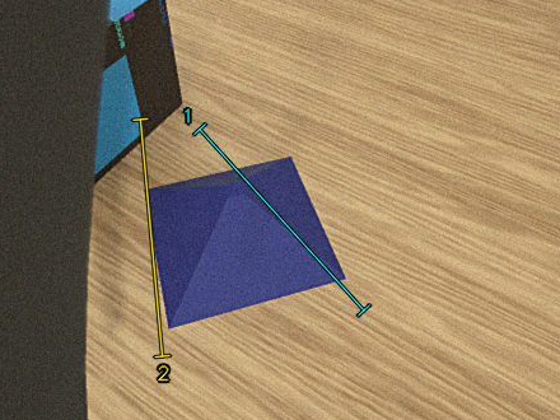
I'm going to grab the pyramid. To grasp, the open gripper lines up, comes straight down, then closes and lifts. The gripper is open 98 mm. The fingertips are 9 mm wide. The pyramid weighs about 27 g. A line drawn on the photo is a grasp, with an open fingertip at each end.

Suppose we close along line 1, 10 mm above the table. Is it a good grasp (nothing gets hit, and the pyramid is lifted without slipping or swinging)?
No.
